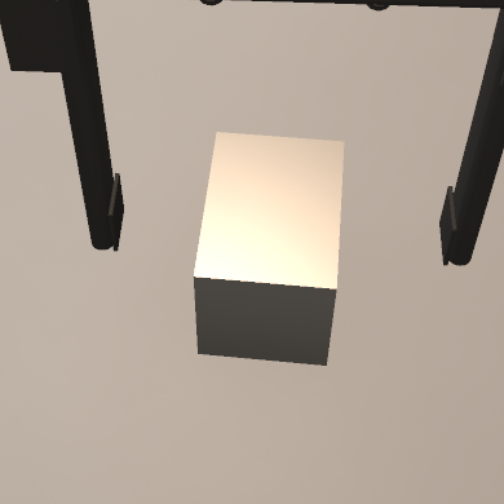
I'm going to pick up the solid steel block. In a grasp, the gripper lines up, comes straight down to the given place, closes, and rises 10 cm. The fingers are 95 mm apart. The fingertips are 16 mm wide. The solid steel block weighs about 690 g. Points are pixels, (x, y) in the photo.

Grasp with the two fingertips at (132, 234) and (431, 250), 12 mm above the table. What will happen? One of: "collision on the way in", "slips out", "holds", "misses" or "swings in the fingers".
holds
